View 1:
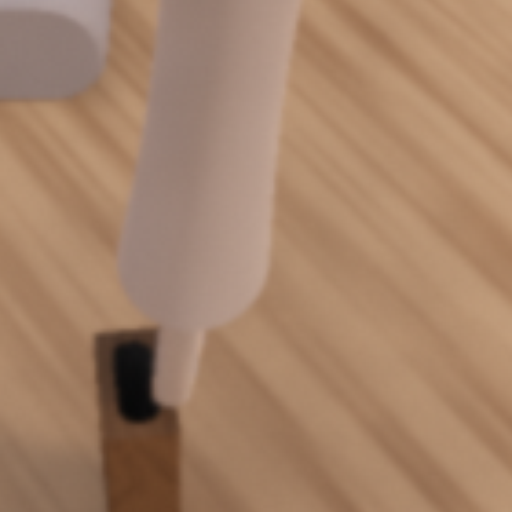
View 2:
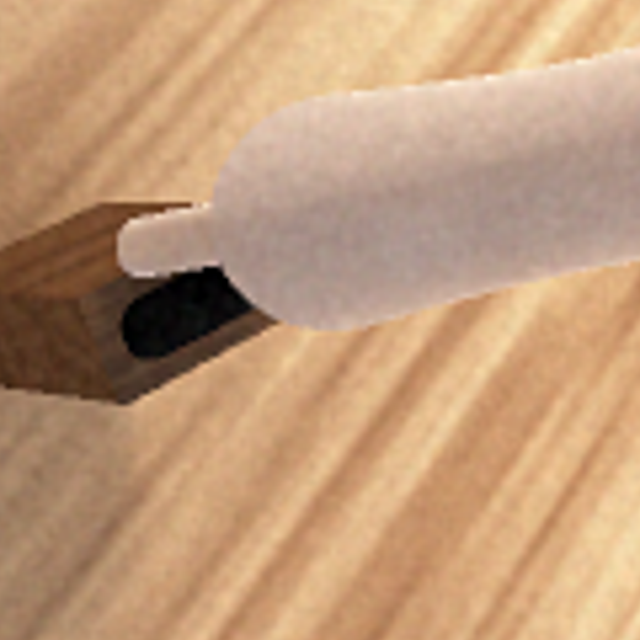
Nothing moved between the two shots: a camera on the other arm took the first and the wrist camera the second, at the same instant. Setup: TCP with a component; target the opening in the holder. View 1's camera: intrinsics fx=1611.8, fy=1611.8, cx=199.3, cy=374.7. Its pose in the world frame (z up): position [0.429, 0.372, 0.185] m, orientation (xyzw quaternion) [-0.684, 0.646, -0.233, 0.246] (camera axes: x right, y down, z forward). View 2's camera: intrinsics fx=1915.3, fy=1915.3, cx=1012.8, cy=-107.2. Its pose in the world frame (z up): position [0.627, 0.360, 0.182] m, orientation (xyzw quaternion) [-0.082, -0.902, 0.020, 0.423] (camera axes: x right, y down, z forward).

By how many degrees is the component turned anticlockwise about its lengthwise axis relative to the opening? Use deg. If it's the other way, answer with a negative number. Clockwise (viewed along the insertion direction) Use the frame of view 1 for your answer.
-18
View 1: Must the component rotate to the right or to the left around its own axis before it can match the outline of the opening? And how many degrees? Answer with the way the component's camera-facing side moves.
right, 18 degrees
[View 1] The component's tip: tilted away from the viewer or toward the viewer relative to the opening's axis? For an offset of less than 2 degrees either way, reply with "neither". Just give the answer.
away
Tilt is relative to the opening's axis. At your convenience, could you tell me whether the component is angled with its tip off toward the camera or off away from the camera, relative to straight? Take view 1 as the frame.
Away
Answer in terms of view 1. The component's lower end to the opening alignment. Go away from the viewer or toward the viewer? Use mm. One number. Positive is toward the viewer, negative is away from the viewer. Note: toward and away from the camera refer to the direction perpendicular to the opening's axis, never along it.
0.4
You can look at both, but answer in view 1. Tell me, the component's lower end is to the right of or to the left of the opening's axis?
right
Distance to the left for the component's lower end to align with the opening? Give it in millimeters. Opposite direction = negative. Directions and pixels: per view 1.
5.3
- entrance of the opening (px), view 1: (135, 381)
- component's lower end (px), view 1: (177, 367)
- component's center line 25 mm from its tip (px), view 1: (196, 235)
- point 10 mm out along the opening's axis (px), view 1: (132, 328)
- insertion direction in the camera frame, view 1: [0.00, 0.64, 0.77]
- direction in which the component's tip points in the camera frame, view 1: [-0.09, 0.58, 0.81]
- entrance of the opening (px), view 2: (202, 300)
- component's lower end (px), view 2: (191, 240)
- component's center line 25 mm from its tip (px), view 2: (376, 204)
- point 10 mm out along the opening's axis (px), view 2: (265, 304)
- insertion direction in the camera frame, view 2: [-0.76, 0.10, 0.64]
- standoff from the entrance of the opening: 2.0 mm
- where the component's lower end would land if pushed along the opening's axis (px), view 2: (178, 239)
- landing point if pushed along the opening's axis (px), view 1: (178, 377)
